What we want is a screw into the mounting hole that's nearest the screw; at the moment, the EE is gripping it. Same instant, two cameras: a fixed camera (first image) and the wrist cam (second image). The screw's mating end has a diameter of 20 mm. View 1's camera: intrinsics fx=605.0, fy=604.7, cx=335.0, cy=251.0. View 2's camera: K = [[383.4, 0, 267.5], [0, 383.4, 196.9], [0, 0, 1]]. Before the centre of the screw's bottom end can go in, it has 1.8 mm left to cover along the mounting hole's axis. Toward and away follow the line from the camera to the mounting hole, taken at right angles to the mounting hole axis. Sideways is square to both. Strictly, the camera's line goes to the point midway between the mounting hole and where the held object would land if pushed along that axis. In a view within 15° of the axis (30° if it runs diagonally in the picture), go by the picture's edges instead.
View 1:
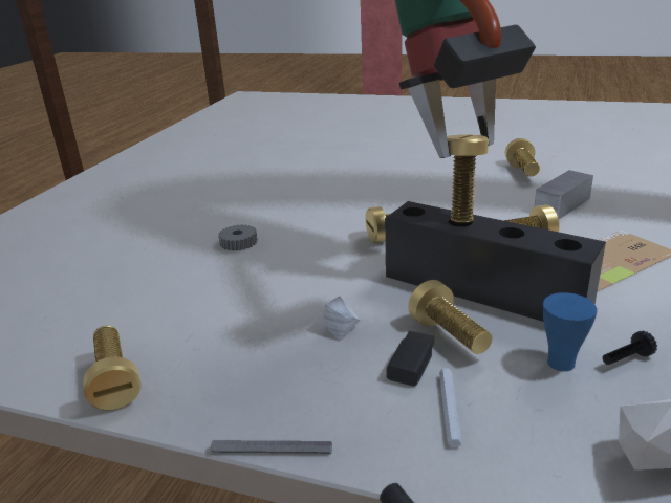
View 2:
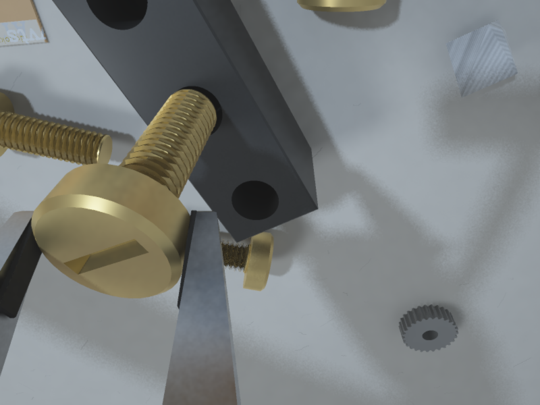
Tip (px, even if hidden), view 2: (192, 111)
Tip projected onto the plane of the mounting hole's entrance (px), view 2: (193, 109)
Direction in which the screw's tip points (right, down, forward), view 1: [0.02, 0.96, 0.29]

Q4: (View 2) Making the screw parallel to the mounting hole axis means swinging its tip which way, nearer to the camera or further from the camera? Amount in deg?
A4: Further, 11°

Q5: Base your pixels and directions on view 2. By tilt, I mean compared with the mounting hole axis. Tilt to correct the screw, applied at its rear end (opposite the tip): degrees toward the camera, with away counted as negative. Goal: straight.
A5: 11°
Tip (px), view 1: (462, 220)

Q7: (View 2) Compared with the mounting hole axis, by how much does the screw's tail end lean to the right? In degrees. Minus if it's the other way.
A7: 0

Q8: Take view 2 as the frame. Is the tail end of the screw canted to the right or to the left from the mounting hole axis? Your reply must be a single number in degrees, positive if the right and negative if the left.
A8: 0
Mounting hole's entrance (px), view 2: (195, 113)
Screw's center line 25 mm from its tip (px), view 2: (170, 148)
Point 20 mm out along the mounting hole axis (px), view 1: (461, 201)
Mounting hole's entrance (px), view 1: (460, 221)

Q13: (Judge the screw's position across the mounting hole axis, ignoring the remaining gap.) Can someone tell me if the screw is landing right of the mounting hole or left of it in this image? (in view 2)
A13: It's landing left of it.
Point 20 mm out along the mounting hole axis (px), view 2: (183, 133)
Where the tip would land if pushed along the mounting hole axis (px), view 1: (461, 222)
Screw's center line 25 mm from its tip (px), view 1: (463, 192)
